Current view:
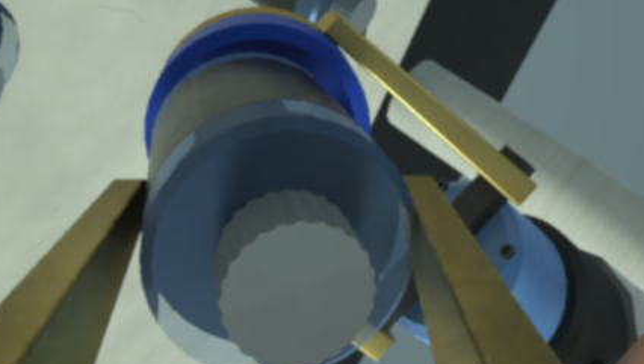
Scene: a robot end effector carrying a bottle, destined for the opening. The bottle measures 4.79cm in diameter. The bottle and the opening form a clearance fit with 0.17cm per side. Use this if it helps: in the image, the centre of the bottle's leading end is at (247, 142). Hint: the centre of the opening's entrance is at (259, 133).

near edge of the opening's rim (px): (256, 39)
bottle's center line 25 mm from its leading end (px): (259, 179)
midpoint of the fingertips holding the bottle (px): (273, 192)
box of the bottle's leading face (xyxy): [160, 59, 330, 223]
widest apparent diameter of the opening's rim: 194 px
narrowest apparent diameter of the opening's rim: 182 px
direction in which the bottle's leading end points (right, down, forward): [-0.19, -0.16, 0.97]
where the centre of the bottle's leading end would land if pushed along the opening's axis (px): (247, 134)

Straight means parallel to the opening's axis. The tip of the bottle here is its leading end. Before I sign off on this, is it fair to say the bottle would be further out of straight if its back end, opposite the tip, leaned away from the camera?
No

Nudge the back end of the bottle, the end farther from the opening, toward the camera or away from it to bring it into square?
Away from it

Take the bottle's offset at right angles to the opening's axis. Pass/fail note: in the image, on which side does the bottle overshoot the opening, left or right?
Left

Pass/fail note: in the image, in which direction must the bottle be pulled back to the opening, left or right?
Right
